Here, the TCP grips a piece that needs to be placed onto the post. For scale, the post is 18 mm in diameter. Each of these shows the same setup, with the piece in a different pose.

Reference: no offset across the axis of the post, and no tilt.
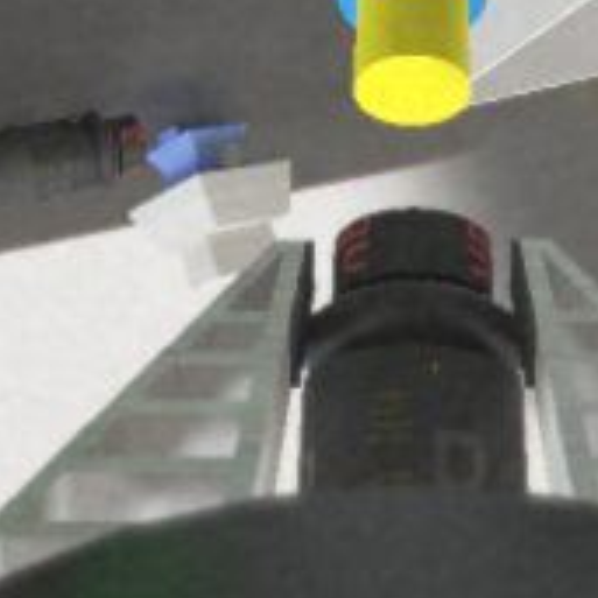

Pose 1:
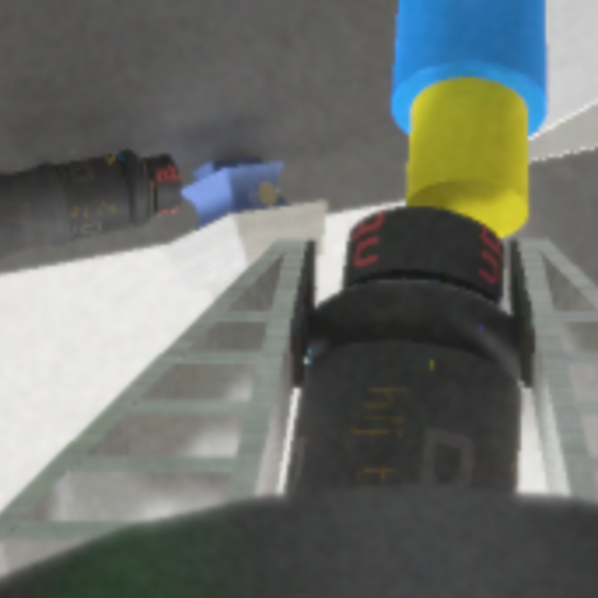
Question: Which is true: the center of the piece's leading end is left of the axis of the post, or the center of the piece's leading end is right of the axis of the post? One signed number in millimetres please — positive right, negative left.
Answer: -5.7

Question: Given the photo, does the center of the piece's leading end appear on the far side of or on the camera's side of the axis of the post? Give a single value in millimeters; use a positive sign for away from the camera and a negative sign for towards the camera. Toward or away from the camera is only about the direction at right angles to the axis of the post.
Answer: -2.6

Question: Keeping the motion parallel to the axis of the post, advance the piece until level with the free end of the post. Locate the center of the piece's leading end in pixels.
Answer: (428, 201)

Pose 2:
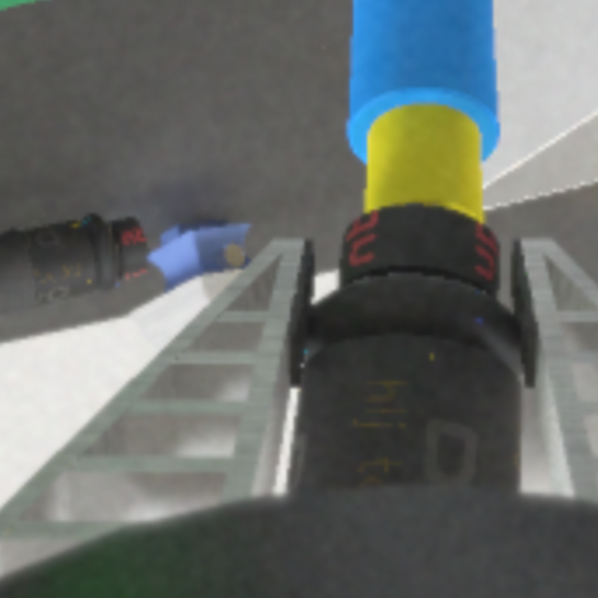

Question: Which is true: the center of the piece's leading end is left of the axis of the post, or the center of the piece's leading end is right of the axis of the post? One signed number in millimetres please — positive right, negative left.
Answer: -0.6

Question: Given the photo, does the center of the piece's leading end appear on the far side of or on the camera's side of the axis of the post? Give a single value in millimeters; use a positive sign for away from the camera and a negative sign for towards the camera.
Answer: -7.8

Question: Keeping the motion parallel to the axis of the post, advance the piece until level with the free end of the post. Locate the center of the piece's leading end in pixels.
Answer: (420, 203)

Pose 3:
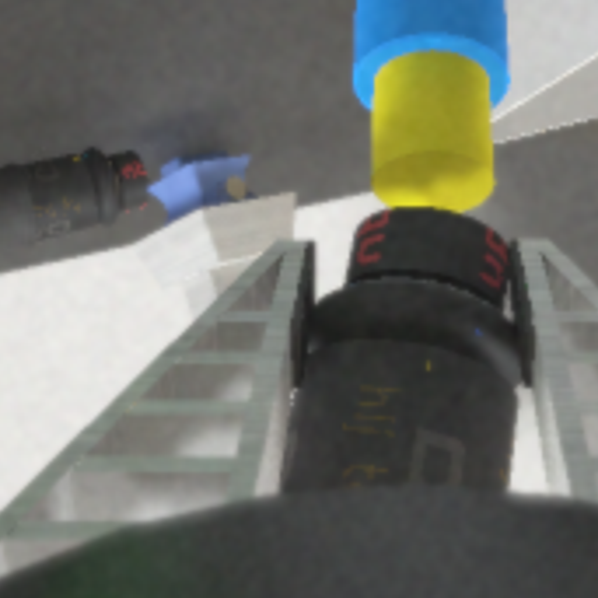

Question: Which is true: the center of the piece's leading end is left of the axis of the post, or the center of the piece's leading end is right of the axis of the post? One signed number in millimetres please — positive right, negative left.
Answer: -0.2

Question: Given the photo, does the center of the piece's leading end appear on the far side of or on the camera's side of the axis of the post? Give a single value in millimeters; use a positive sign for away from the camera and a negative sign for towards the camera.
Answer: 0.0

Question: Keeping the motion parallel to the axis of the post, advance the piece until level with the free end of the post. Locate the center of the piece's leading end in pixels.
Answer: (431, 184)

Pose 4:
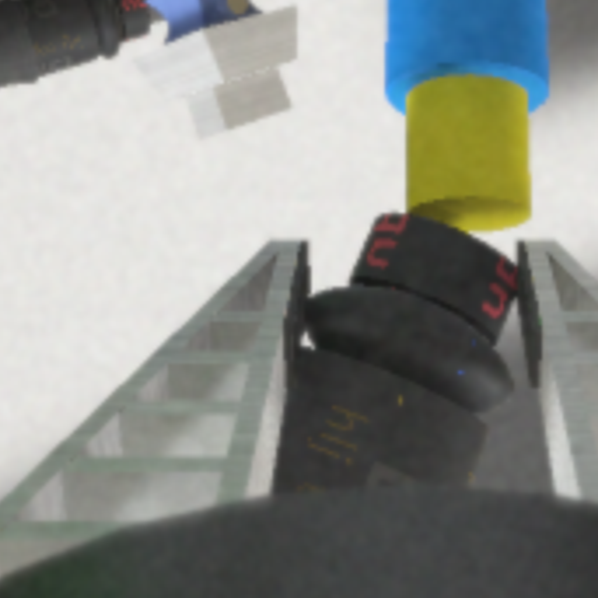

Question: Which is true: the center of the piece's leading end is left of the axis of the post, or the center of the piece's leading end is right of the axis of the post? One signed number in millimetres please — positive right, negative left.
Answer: -3.0

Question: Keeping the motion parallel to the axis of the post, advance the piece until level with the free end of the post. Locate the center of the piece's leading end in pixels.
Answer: (447, 216)

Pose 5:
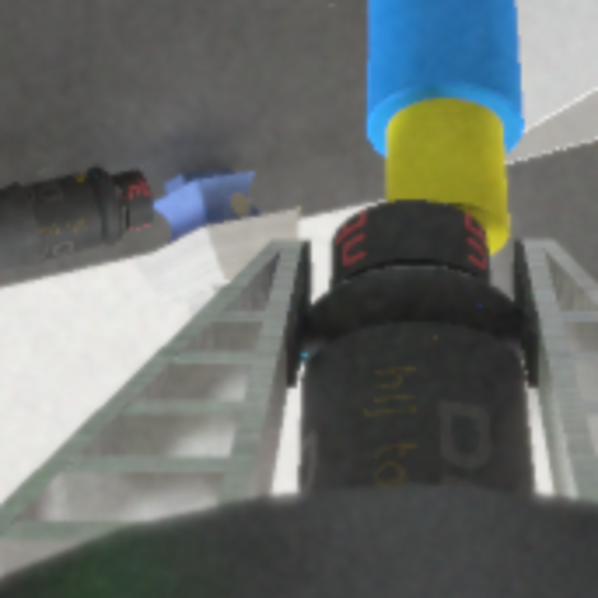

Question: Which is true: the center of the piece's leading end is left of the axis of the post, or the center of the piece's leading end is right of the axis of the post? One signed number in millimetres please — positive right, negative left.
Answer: -5.4

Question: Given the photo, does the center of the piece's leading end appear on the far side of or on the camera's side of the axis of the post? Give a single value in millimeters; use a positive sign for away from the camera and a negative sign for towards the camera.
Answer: -2.7

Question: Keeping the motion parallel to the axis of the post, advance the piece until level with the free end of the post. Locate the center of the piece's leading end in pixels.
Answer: (409, 225)

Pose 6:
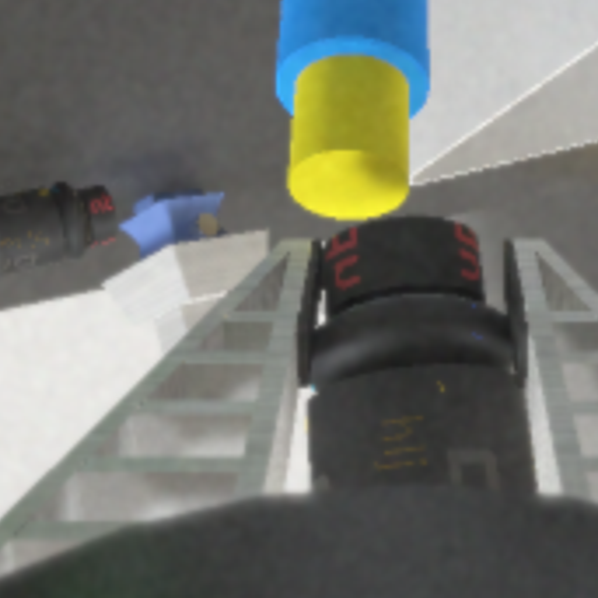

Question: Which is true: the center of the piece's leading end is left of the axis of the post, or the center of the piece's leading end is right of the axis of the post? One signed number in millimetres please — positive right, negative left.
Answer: 7.5

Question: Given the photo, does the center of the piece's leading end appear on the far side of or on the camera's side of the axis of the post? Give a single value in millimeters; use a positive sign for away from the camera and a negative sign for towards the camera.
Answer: -1.8

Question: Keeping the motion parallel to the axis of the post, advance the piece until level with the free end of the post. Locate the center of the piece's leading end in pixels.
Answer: (399, 179)

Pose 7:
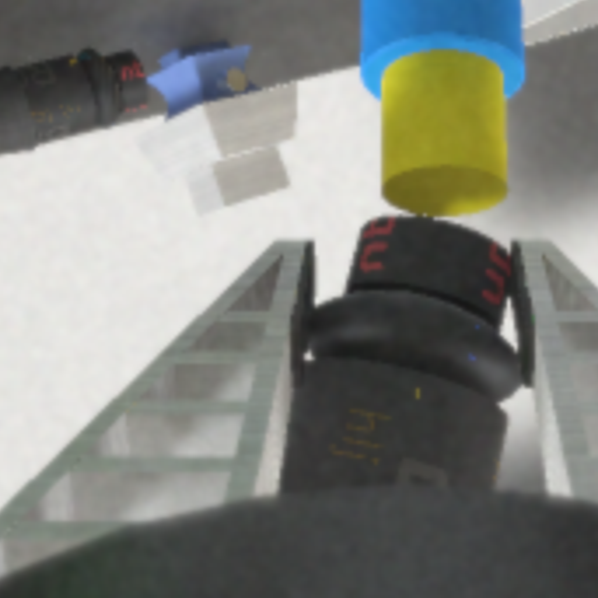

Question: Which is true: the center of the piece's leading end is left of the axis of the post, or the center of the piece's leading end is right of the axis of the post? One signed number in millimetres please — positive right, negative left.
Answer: -1.0

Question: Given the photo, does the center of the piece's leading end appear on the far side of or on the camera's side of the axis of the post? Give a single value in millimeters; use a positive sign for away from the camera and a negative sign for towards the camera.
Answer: 4.0

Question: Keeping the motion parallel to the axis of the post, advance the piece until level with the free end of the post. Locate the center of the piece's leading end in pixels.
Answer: (437, 203)
